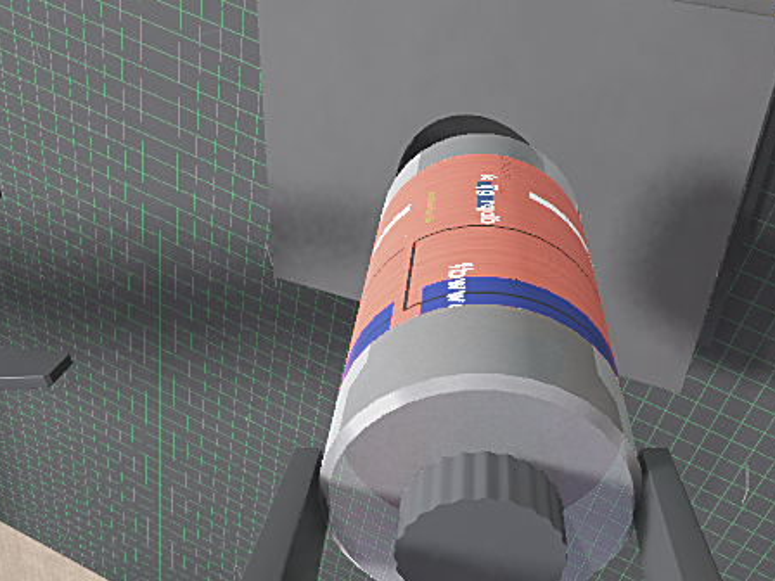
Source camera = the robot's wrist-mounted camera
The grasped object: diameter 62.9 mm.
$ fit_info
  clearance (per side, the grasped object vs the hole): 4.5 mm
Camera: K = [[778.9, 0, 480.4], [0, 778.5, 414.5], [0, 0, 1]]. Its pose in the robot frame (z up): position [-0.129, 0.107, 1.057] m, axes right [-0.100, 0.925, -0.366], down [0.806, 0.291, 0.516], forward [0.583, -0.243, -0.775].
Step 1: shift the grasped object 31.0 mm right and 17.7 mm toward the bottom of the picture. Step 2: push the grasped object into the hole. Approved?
Not yet. That move goes the wrong way. Tilt the grasped object's rear end 21 degrees left and 5 degrees toward the top of the picture, pivoting on its leading end. Shift the grasped object 31.0 mm left and 17.7 mm toward the bottom of the picture. Then push it straight in.

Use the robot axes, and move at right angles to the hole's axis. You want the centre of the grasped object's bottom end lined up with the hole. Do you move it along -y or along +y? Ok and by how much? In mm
-y, 28.9 mm

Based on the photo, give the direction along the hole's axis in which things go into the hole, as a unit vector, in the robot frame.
[0.00, 0.00, -1.00]

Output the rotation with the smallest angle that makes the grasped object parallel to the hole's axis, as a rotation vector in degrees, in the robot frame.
[22, -2, 0]

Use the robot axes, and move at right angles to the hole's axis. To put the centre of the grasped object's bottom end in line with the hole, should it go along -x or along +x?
+x

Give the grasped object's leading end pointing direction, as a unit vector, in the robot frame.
[-0.04, -0.37, -0.93]
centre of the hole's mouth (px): (473, 205)
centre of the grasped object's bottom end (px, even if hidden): (480, 230)
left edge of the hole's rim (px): (395, 195)
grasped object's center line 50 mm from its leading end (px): (480, 310)
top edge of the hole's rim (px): (472, 115)
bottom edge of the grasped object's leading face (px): (480, 310)
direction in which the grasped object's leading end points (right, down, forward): [0.00, -0.62, 0.79]
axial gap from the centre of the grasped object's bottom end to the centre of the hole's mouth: 70.1 mm
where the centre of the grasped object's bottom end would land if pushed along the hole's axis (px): (546, 170)
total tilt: 22 degrees
